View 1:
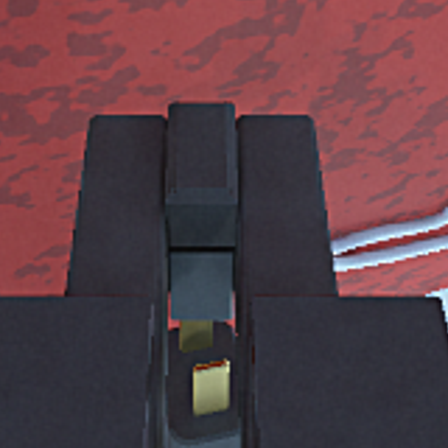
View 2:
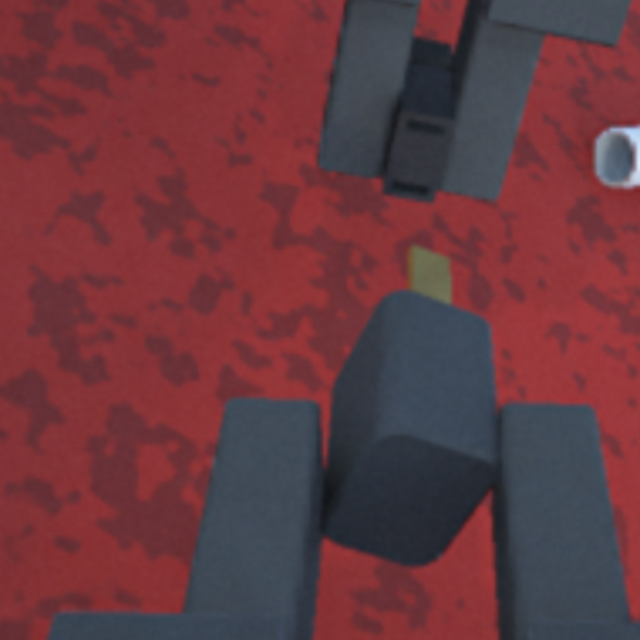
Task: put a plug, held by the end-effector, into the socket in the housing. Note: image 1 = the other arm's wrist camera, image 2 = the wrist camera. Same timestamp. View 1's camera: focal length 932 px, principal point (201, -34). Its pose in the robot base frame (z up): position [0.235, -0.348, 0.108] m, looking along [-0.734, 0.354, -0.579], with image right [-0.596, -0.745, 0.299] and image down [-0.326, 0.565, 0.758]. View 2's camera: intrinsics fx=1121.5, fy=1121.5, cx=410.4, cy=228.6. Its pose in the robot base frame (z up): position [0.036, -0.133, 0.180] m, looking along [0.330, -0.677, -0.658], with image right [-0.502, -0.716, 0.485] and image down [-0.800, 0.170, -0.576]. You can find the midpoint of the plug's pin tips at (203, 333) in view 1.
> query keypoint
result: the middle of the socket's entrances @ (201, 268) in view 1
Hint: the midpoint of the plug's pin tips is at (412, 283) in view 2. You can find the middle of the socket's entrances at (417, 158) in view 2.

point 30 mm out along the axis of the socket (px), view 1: (201, 359)
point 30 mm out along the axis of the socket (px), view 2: (416, 261)
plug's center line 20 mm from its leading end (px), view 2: (410, 370)
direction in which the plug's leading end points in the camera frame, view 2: [0.01, -0.58, 0.82]
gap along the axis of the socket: 29 mm
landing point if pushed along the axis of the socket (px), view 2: (413, 181)
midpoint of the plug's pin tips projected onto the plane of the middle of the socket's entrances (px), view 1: (203, 242)
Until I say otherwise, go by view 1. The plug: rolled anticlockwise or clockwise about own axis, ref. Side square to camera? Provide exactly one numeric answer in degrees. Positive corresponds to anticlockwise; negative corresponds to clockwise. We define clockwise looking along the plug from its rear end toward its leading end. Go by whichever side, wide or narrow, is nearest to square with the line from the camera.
-13
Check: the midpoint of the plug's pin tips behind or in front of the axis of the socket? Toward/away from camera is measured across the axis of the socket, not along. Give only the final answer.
behind
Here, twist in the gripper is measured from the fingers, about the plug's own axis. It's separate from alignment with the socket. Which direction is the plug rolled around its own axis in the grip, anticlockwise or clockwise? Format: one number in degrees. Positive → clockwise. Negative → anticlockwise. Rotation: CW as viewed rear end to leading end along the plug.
24
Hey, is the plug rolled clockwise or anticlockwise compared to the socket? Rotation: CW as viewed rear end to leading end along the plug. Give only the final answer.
clockwise
